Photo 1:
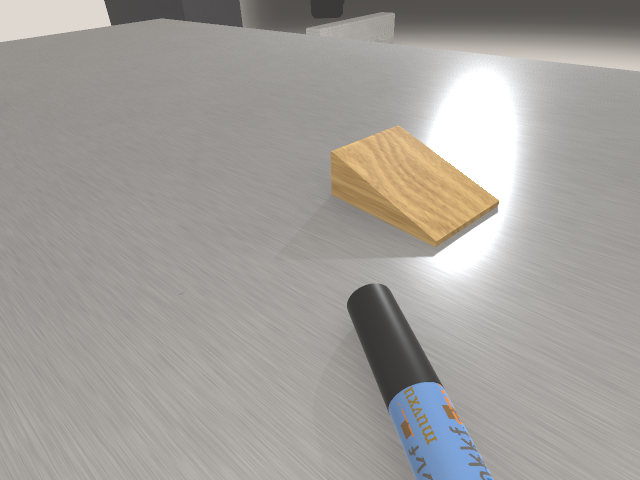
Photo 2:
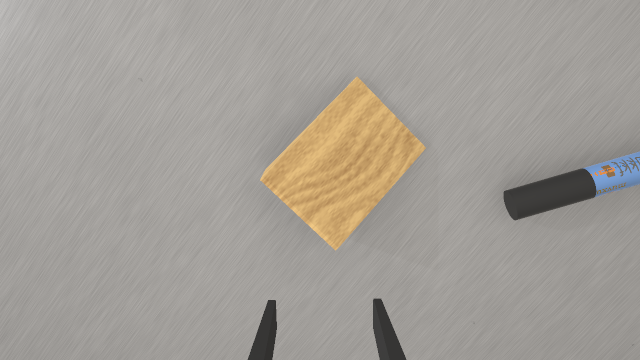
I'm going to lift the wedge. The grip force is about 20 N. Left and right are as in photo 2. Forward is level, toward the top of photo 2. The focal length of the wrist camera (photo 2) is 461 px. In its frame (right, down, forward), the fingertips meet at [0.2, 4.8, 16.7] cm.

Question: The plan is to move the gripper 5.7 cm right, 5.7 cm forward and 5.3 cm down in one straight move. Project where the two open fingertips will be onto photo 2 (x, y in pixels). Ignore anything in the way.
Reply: [412, 137] and [490, 136]

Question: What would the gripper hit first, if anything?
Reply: Nothing

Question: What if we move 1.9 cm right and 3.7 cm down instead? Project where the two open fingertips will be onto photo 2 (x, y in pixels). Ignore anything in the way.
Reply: [326, 270] and [406, 269]

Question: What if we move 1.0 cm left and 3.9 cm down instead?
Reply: [261, 268] and [339, 267]

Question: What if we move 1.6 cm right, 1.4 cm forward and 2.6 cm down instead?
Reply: [320, 249] and [405, 248]

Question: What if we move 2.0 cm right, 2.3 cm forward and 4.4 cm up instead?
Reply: [337, 319] and [473, 317]

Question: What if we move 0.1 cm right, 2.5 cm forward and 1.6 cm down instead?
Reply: [280, 232] and [371, 231]

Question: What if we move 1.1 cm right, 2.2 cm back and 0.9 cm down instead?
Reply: [308, 352] and [397, 351]
